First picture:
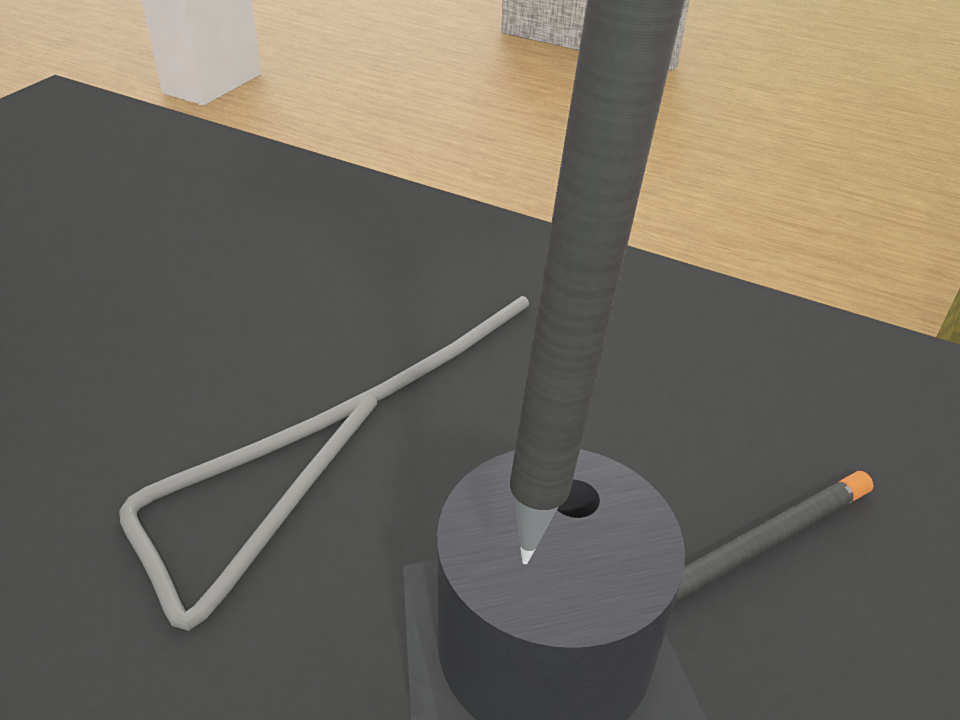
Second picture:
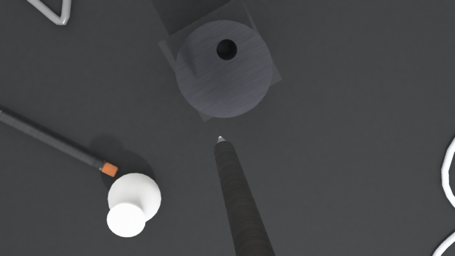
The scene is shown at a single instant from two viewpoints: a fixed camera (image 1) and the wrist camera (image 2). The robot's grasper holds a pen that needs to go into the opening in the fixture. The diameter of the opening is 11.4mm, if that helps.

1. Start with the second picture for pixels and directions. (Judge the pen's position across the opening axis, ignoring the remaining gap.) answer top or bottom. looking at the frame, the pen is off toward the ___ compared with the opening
bottom
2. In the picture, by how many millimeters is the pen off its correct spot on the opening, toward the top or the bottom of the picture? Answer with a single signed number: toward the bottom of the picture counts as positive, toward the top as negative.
+41 mm
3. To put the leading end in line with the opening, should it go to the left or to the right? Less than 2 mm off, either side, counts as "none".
right
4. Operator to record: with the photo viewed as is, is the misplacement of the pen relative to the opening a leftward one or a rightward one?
Leftward
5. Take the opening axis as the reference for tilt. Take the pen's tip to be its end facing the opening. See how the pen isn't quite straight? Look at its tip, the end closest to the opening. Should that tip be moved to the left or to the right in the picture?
Right
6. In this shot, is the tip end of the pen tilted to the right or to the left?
It's tilted to the left.
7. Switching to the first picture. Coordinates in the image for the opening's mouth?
[575, 498]
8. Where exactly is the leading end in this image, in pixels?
[525, 561]
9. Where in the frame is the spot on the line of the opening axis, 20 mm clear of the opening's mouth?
[584, 437]
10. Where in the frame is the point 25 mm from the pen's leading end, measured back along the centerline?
[543, 467]
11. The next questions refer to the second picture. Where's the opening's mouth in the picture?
[226, 49]
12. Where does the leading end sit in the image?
[220, 137]
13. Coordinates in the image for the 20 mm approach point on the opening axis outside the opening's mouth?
[229, 53]
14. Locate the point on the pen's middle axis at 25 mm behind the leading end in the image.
[225, 154]
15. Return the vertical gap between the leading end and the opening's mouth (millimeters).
29
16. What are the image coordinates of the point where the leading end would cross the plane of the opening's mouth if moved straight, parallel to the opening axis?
[218, 121]
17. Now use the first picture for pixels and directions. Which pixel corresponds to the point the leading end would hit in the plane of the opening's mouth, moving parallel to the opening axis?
[516, 649]
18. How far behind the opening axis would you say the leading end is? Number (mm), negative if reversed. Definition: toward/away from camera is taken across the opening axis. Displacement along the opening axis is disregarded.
-41
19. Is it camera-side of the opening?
Yes.
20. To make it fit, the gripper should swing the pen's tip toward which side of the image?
Right
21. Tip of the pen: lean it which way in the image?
Right
